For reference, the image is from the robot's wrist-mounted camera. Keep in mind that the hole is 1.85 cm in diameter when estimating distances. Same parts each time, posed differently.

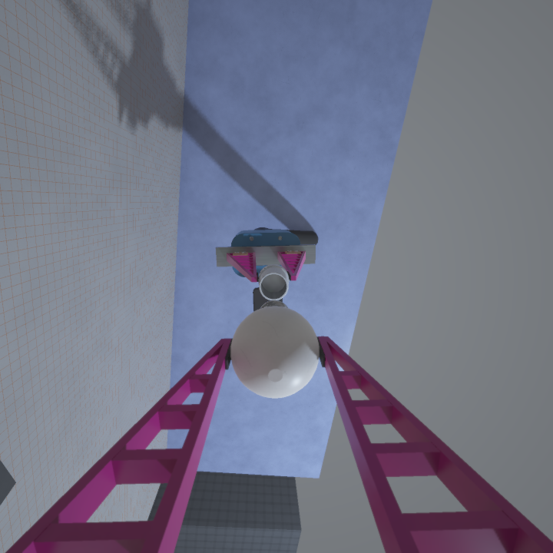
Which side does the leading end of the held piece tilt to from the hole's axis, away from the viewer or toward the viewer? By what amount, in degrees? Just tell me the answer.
0.0°
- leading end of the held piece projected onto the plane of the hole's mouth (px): [273, 286]

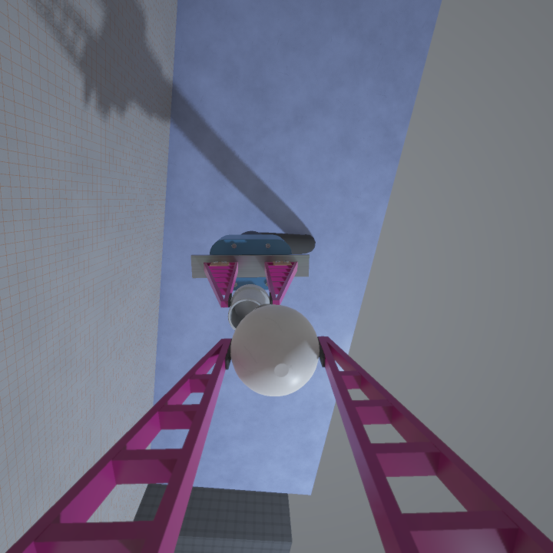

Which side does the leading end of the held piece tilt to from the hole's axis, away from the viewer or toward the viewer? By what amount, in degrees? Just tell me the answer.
4.9° away
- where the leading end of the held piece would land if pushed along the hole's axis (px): [265, 315]

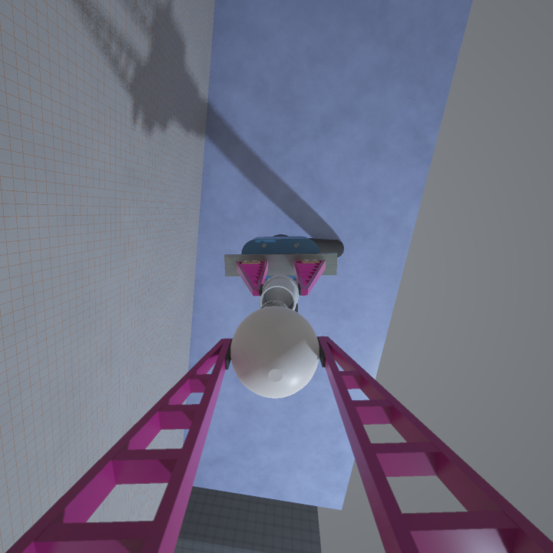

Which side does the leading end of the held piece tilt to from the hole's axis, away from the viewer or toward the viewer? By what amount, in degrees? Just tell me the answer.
0.5° toward
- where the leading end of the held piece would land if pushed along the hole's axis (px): [276, 306]

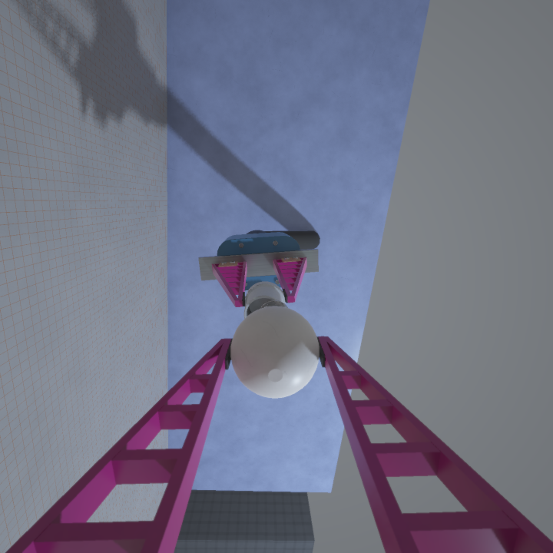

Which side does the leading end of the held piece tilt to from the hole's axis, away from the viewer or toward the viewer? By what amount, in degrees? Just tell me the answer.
0.0°
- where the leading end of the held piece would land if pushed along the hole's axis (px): [274, 314]

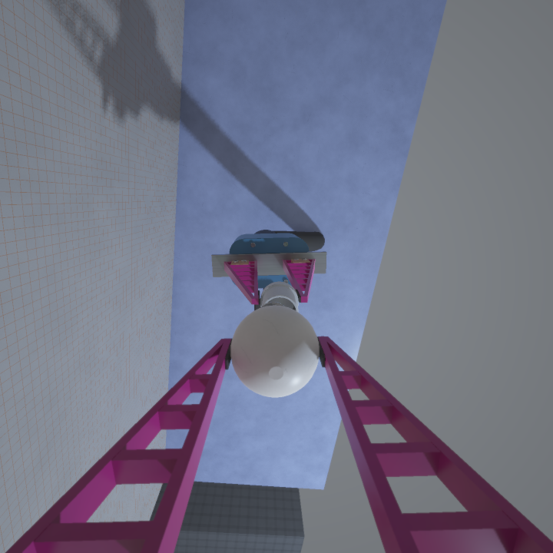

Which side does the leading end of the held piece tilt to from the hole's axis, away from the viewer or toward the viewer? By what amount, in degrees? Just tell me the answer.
2.2° away
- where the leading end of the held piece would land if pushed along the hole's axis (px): [273, 309]

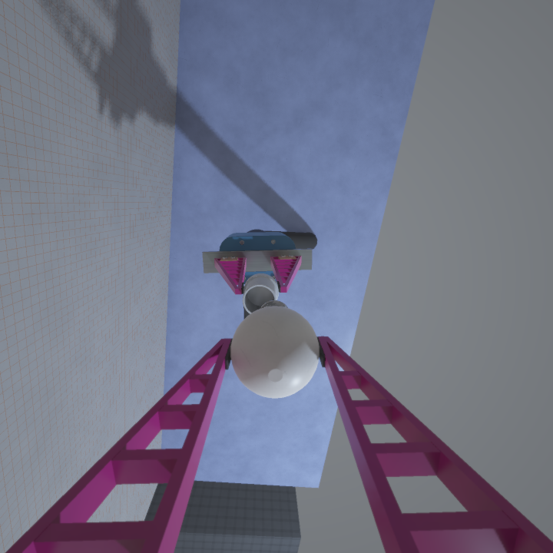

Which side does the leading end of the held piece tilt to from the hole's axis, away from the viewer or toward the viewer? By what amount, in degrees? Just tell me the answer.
0.1° toward
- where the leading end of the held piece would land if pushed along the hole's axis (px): [274, 299]
